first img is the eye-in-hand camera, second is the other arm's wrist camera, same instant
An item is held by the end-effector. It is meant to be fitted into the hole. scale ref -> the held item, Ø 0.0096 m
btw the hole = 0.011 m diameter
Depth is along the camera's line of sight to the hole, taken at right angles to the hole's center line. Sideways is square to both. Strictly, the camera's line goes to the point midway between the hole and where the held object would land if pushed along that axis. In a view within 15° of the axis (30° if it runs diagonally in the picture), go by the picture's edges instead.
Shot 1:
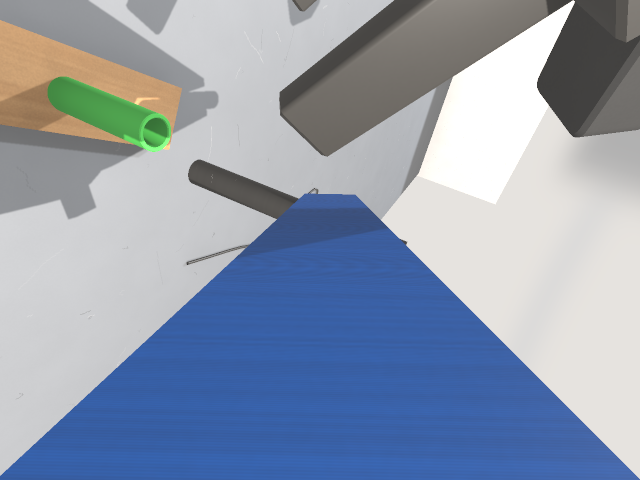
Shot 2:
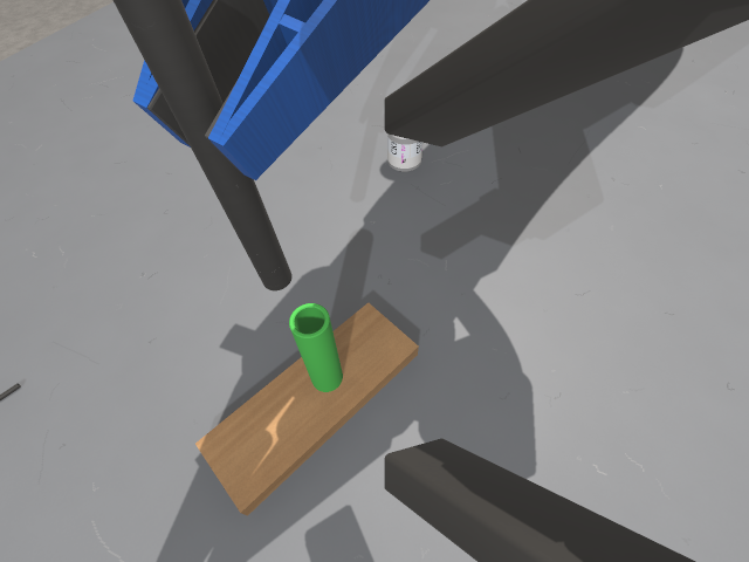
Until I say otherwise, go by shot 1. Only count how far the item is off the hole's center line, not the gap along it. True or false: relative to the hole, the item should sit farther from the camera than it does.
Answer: False
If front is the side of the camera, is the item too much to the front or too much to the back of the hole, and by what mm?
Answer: Too much to the back, 4.4 mm.
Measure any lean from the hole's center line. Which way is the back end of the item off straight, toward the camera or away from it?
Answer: Away from the camera, by 3°.
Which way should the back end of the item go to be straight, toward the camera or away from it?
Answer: Toward the camera, by 3°.
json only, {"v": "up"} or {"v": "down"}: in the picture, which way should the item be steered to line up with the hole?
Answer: {"v": "up"}
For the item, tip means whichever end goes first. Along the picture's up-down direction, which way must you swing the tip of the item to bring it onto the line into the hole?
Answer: Upward
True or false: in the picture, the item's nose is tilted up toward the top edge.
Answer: False
